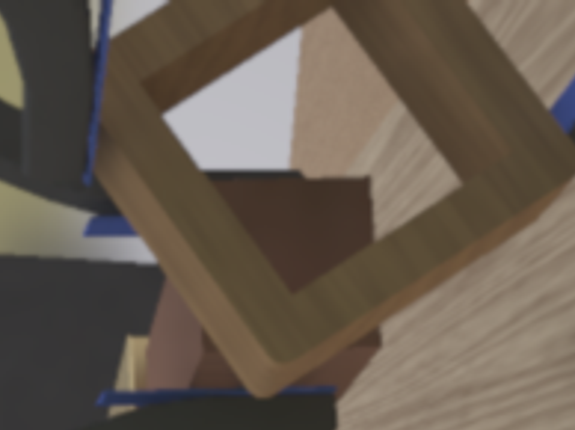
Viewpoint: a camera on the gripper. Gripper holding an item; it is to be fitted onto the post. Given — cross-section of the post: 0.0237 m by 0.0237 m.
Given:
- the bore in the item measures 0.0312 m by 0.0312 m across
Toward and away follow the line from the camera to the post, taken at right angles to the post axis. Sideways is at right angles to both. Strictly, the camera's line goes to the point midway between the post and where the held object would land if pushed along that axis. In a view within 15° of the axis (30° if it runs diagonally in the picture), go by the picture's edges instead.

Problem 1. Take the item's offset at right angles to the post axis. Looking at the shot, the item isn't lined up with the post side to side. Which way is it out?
Left
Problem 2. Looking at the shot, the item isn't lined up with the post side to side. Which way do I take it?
Right
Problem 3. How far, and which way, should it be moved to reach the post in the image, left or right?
3.5 mm right
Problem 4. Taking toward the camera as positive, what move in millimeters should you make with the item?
7.1 mm
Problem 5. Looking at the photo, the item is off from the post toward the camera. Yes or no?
No
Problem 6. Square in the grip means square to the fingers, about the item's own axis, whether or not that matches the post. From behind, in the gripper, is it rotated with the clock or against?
against
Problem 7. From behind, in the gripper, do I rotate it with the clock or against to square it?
with
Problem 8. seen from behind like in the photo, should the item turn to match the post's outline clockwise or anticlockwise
clockwise
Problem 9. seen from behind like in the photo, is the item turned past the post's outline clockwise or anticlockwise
anticlockwise
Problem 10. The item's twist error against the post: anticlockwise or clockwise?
The twist error is anticlockwise.
